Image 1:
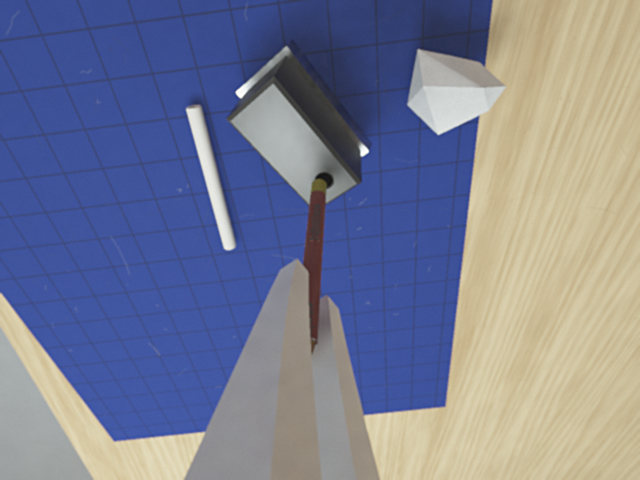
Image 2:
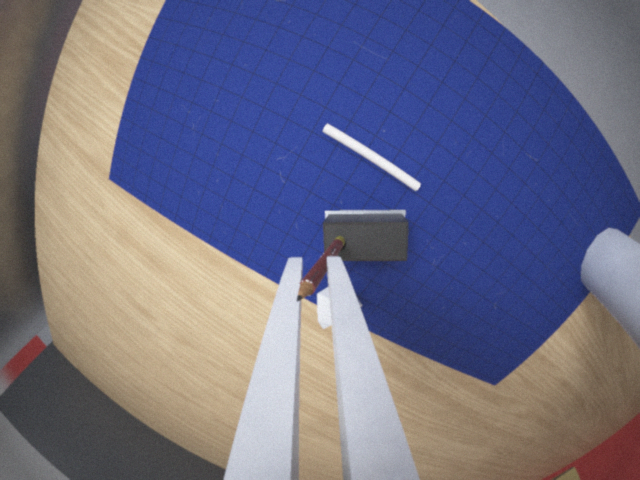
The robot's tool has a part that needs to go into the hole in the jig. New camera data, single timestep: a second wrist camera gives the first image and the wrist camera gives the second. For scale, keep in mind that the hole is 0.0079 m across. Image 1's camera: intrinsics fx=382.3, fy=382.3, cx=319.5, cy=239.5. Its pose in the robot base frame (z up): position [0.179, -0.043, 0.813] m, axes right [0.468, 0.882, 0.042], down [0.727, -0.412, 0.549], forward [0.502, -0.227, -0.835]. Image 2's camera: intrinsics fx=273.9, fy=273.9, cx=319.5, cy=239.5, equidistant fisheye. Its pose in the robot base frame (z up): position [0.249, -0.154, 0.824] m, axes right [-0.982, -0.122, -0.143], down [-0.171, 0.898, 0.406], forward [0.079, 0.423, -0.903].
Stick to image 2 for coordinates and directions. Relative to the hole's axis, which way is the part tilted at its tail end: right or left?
left
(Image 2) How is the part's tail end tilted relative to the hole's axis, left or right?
left
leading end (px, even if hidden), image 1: (319, 184)
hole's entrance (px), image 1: (324, 180)
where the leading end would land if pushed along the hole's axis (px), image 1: (319, 183)
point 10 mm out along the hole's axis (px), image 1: (322, 192)
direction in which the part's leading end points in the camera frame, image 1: [0.05, -0.69, 0.72]
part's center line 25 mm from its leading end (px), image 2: (333, 250)
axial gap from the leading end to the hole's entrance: 0 mm
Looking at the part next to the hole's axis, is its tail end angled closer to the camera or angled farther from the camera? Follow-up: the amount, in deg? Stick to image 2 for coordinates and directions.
0°
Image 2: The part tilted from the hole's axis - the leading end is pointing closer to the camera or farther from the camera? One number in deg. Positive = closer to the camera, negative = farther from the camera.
0
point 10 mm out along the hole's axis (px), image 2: (338, 248)
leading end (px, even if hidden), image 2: (340, 240)
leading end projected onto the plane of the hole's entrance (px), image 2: (340, 240)
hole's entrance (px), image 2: (340, 244)
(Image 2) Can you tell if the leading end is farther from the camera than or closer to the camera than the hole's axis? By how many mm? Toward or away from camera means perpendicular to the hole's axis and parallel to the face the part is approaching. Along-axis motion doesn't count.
3 mm closer
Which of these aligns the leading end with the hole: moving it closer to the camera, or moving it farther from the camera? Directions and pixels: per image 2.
farther
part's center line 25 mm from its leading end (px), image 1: (316, 218)
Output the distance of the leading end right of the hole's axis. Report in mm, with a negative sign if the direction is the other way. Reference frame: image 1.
-2
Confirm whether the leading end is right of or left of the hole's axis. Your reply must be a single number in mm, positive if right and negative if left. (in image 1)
-2
